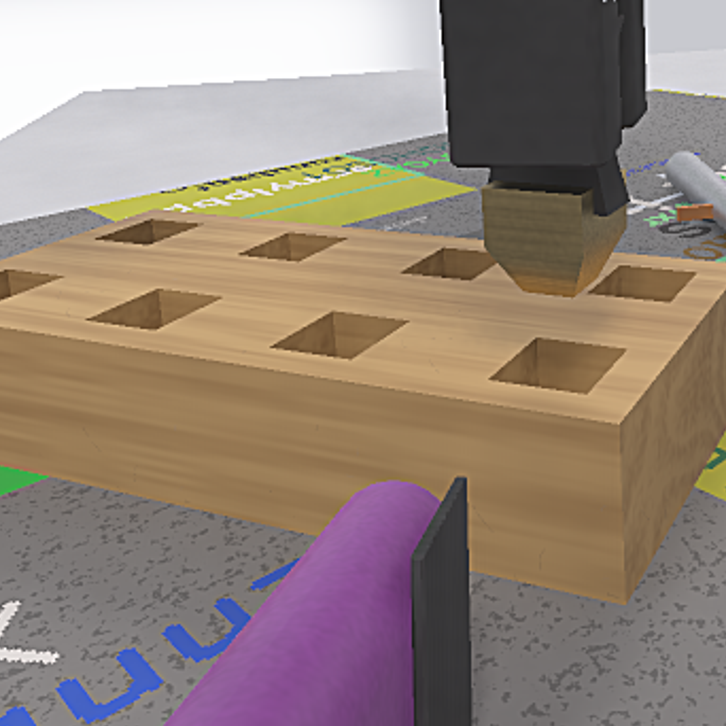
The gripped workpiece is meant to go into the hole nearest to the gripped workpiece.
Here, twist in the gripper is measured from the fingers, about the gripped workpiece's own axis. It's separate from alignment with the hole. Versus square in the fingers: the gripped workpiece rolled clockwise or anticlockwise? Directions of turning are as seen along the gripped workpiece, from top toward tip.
clockwise

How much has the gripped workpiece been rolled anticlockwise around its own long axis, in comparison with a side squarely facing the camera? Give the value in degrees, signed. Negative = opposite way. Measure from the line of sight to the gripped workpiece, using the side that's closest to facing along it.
-28

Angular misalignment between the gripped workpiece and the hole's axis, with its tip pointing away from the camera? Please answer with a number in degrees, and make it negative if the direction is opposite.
0

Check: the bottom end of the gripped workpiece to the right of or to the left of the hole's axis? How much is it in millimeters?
0.5 mm right

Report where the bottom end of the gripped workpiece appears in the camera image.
(560, 285)

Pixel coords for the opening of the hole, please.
(559, 364)

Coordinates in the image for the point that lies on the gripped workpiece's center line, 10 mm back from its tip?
(556, 201)

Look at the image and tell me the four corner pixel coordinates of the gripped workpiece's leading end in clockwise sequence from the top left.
(523, 291), (548, 273), (596, 279), (573, 298)

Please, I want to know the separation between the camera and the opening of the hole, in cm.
12.1 cm

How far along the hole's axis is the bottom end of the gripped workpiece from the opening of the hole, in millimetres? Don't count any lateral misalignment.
10.4 mm

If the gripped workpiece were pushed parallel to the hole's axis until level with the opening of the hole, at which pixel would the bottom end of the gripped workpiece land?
(564, 369)
